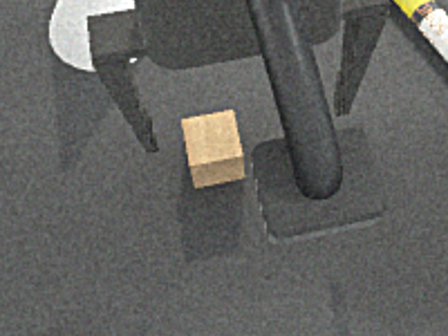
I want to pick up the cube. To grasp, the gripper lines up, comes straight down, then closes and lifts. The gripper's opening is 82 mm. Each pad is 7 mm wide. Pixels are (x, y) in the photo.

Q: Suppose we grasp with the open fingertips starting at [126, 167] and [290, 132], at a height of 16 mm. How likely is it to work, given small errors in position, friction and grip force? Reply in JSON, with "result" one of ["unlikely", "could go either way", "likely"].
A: {"result": "likely"}
